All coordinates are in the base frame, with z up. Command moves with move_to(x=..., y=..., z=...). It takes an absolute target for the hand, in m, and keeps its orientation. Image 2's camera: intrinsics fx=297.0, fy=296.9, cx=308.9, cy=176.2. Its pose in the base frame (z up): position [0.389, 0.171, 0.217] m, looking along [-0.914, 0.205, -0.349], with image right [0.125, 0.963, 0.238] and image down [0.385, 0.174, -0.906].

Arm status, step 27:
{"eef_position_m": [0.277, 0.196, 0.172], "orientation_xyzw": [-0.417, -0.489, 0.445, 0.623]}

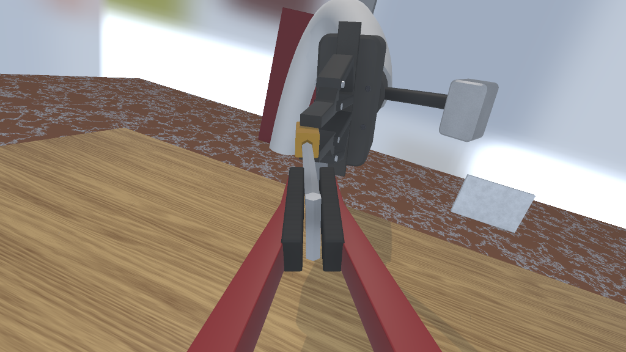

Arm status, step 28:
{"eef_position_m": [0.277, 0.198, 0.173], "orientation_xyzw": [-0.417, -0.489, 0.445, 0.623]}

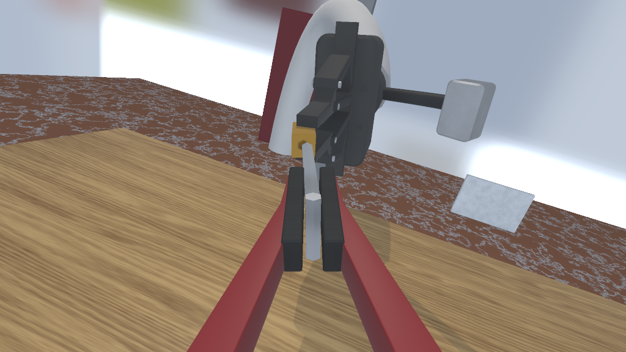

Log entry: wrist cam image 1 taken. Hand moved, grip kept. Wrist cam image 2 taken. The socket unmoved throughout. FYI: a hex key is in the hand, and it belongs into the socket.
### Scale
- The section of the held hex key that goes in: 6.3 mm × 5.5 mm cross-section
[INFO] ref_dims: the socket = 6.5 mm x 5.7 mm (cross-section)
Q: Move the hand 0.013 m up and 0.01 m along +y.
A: move_to(x=0.277, y=0.208, z=0.186)
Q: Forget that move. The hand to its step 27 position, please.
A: move_to(x=0.277, y=0.196, z=0.172)
